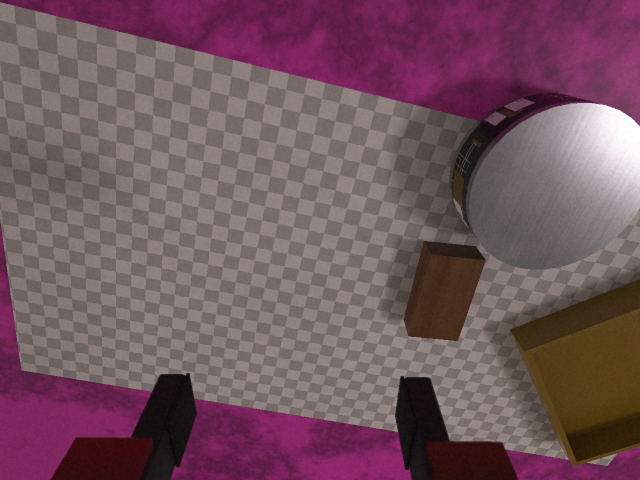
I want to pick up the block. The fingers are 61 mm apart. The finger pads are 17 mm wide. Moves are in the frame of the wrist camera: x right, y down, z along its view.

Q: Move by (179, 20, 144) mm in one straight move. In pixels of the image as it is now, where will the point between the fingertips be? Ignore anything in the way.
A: (584, 342)

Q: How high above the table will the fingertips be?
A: 14 mm

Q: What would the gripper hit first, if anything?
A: The tray
